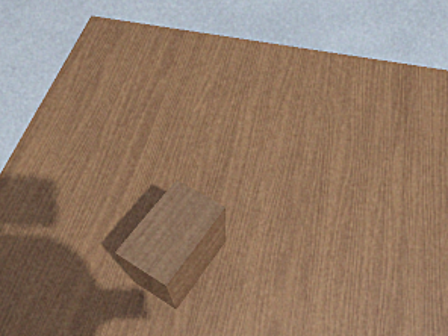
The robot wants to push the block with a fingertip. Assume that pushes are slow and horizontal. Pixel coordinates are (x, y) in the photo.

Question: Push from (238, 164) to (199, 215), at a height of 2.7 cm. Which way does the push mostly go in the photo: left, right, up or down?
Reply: down

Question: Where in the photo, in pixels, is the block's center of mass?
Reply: (176, 246)

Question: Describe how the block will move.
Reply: It slides along with almost no turn.
